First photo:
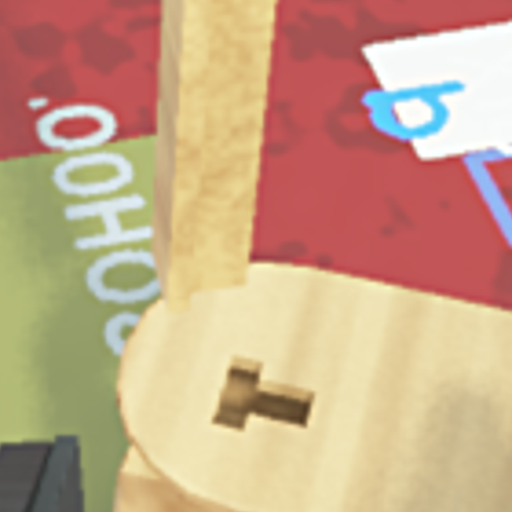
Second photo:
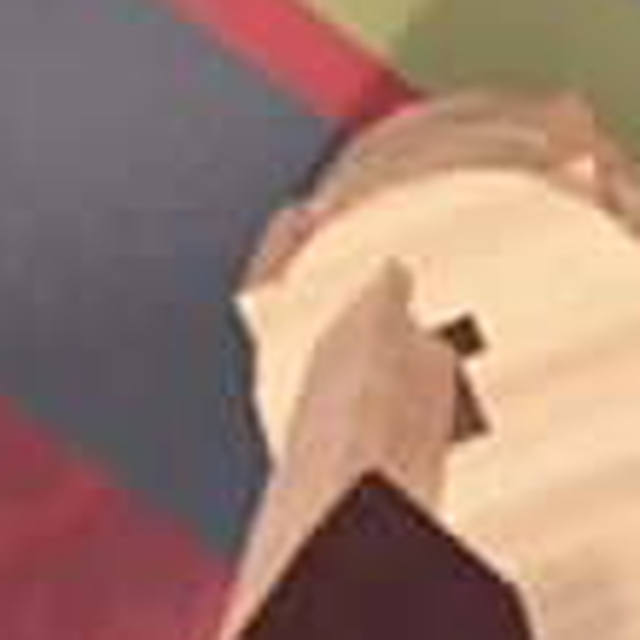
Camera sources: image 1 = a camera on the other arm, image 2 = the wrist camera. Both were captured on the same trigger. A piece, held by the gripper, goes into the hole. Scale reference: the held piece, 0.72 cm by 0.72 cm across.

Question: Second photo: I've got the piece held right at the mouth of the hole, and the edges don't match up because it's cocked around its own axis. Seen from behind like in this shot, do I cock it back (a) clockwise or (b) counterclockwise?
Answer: a
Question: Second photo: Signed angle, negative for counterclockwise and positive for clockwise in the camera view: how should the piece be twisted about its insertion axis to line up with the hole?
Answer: 26°
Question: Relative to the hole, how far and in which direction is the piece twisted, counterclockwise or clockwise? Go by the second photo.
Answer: It's twisted 26° counterclockwise.
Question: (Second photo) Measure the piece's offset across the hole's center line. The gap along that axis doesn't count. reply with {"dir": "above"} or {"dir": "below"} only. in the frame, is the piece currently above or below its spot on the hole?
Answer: {"dir": "above"}
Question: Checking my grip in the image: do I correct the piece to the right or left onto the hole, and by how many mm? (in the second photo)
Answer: Right, 2.0 mm
